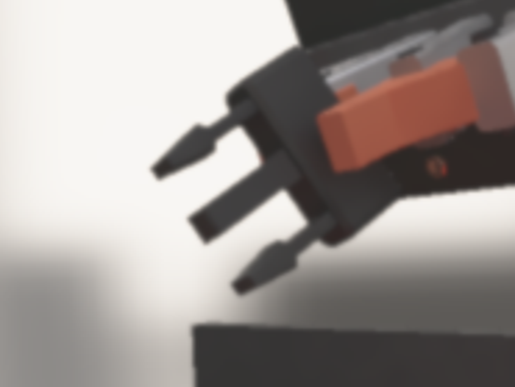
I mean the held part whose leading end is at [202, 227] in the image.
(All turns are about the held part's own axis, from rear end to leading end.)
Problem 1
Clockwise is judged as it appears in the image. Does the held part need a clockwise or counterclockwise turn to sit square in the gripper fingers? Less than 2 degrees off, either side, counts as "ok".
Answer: Clockwise
